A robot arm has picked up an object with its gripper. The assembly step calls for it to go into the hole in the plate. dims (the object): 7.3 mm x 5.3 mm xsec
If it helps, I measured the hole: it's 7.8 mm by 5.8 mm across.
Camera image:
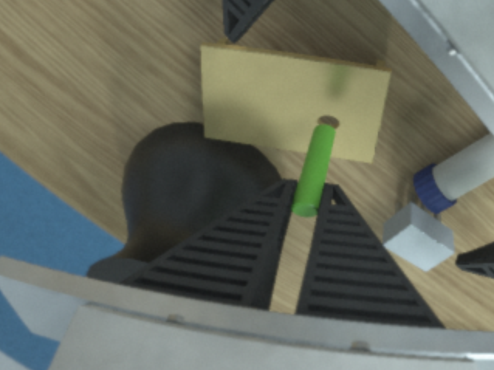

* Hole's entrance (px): (328, 122)
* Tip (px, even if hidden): (324, 130)
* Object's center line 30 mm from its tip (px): (309, 192)
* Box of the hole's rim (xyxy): [317, 115, 339, 129]
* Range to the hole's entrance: 16.0 cm
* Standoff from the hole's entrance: 12.1 mm
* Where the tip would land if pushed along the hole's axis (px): (329, 111)
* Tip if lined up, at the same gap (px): (323, 142)
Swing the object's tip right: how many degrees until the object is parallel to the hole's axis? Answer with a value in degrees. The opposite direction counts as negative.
0.0
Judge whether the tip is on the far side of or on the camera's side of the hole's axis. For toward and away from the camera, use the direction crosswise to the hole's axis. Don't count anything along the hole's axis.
Camera's side
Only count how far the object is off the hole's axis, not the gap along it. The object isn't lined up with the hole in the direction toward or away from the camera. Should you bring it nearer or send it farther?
Farther
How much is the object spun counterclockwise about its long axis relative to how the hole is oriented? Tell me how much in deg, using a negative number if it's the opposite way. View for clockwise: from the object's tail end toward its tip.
3.7
